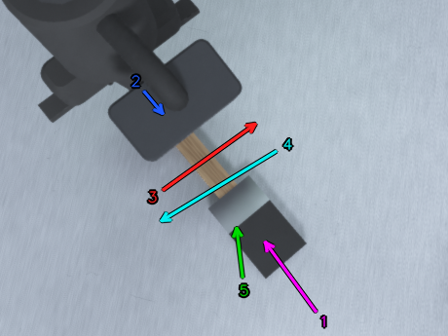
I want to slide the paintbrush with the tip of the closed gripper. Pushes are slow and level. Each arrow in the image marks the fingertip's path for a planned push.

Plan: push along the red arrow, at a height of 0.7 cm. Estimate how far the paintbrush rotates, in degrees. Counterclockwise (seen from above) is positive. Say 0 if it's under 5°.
-44
